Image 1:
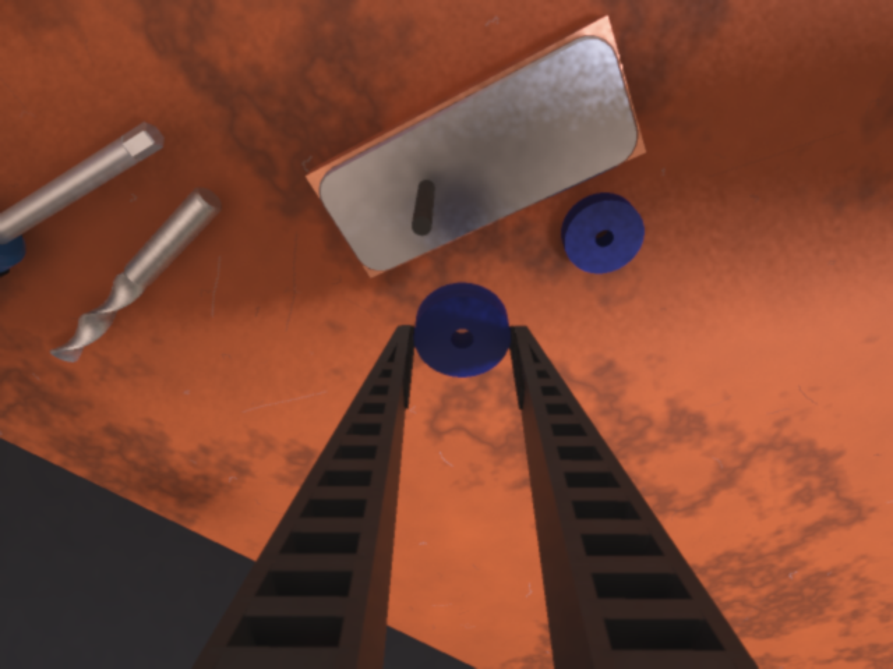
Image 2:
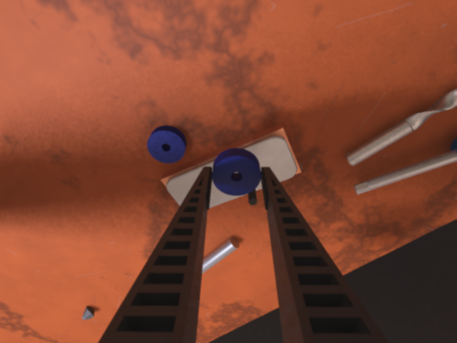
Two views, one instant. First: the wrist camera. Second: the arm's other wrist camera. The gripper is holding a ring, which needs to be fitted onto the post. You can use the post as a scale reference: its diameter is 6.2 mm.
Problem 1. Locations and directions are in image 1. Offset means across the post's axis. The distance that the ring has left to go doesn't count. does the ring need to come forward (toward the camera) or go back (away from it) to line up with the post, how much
forward, 32 mm

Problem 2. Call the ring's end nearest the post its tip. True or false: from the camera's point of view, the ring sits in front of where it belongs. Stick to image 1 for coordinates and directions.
False

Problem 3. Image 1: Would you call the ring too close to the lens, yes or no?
No

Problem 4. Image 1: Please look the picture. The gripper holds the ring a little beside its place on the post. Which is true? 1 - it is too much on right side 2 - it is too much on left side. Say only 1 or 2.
1

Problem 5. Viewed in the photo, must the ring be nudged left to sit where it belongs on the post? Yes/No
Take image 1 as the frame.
Yes
